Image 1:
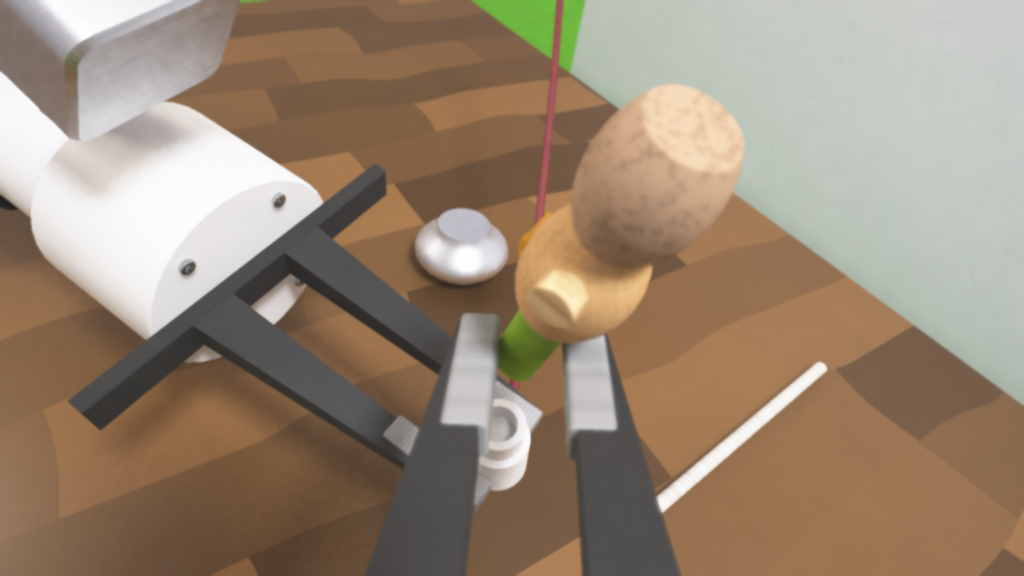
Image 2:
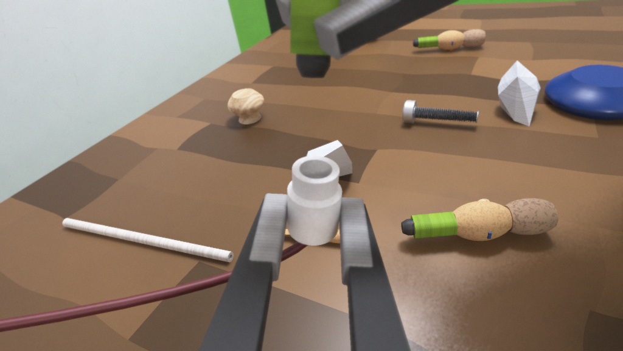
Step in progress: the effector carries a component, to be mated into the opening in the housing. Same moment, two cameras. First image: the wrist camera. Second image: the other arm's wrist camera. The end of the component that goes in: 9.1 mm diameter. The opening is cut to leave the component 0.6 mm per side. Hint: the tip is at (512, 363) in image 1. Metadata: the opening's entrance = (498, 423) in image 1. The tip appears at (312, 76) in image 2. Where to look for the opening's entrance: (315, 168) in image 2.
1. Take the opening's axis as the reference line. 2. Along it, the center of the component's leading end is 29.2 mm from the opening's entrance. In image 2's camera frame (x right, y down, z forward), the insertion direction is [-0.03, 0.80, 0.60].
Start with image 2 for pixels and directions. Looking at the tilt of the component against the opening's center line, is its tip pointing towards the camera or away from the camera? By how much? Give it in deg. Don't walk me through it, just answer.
towards, 16 degrees

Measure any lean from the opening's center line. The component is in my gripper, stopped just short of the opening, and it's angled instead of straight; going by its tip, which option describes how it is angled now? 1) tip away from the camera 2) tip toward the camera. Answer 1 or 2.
2

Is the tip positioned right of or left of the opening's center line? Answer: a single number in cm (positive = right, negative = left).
-0.21

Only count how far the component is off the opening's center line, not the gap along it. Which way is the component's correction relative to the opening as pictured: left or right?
Right

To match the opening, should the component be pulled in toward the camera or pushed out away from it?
Pulled in

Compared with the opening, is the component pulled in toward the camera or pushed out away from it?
Pushed out

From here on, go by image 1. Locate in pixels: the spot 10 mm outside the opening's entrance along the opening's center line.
(499, 406)

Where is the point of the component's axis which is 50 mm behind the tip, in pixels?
(599, 249)

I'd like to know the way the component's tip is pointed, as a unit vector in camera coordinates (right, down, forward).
[-0.28, 0.47, 0.84]

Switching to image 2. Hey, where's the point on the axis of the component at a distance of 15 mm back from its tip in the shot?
(314, 15)

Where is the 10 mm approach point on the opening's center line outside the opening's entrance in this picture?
(317, 141)

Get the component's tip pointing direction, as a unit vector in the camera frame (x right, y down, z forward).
[-0.04, 0.94, 0.35]

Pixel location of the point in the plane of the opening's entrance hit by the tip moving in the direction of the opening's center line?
(309, 166)

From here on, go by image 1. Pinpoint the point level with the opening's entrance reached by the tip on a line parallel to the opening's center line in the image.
(507, 420)
